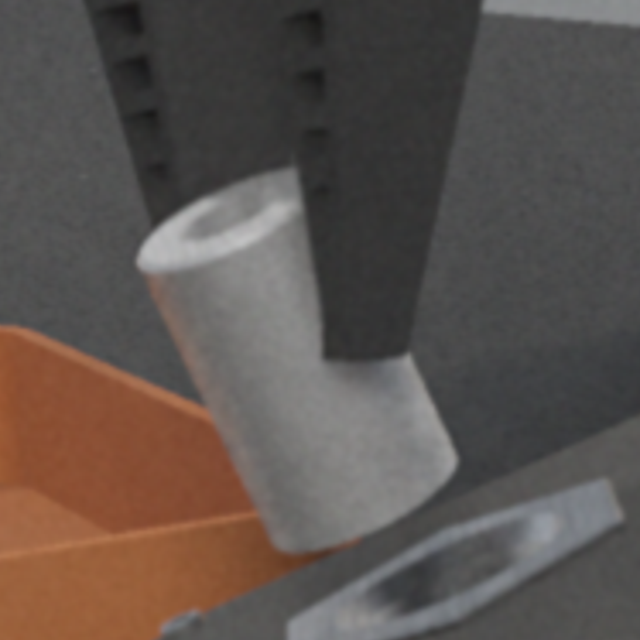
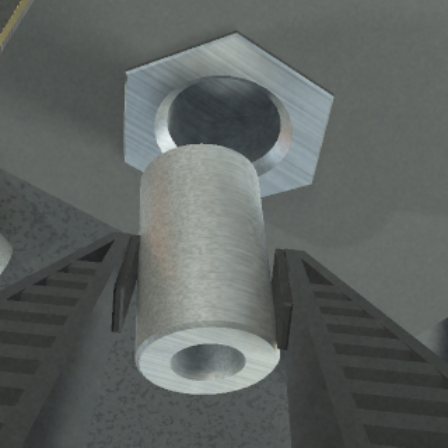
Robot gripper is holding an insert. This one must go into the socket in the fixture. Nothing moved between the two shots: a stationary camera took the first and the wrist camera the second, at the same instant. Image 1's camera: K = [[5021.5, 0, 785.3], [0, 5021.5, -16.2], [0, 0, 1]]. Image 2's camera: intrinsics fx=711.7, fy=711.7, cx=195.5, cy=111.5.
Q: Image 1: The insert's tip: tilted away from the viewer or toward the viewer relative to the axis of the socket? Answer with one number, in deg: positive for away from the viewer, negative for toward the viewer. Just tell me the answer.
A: 8
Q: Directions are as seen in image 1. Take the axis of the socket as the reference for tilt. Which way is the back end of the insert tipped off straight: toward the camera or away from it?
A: The back end is tipped toward the camera.
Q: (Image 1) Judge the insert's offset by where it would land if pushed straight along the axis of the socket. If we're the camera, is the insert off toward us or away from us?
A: away from us
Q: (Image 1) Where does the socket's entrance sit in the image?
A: (450, 570)
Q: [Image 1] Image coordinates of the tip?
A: (363, 498)
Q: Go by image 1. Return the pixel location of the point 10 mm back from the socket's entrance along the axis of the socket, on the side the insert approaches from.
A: (408, 478)
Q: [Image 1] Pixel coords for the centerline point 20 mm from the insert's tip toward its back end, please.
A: (278, 320)
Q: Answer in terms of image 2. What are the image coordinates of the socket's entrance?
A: (222, 132)
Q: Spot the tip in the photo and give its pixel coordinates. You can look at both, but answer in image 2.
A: (199, 184)
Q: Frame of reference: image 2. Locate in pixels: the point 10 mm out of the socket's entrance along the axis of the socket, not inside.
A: (219, 171)
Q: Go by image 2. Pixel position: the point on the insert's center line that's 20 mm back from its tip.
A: (204, 288)
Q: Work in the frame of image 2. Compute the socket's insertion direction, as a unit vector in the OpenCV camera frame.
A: [0.09, -0.61, 0.78]
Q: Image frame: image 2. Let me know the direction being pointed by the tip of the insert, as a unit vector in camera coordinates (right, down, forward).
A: [-0.03, -0.68, 0.73]
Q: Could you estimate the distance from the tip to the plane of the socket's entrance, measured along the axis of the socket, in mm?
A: 10 mm
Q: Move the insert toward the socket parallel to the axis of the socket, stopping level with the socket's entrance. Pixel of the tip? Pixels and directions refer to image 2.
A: (204, 146)
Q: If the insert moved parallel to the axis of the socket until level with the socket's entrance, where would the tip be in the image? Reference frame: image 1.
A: (405, 589)
